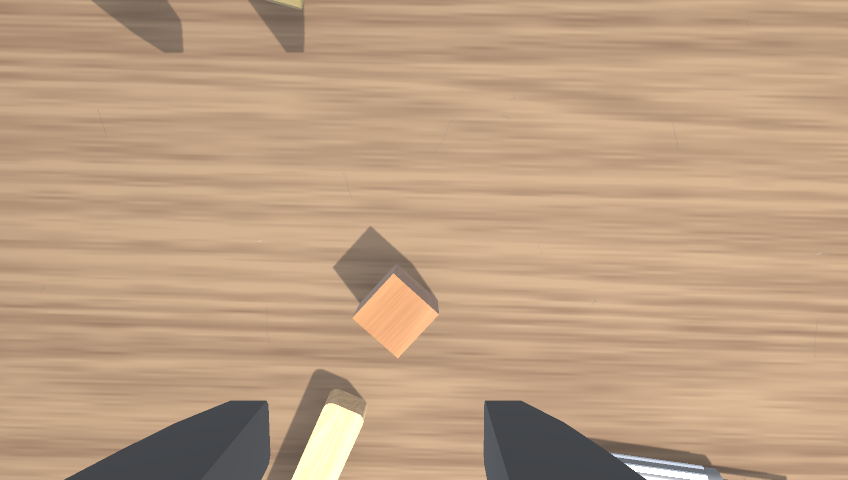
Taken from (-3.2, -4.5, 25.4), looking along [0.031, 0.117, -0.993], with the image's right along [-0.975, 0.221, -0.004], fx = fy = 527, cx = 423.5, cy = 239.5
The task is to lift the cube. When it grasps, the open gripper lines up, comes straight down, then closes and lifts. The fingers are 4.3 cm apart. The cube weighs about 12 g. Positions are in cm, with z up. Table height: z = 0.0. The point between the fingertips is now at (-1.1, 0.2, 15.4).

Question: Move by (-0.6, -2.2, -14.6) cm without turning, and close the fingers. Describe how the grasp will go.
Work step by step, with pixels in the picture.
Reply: Open fingertips: (361, 234) and (452, 234)
Their height above the table: 0.7 cm
Way in: clear.
Between the pads: nothing. They close 0.8 cm to the side of it.
Answer: The fingers miss it, and close on air.

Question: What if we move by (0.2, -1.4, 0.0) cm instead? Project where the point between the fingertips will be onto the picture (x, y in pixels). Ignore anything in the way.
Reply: (352, 367)

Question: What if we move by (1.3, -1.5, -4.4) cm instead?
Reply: (335, 314)

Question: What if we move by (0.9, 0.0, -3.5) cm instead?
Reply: (356, 374)

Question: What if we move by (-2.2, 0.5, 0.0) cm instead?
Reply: (489, 428)

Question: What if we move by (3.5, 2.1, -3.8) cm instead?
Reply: (285, 460)

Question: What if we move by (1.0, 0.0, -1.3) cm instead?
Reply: (336, 411)
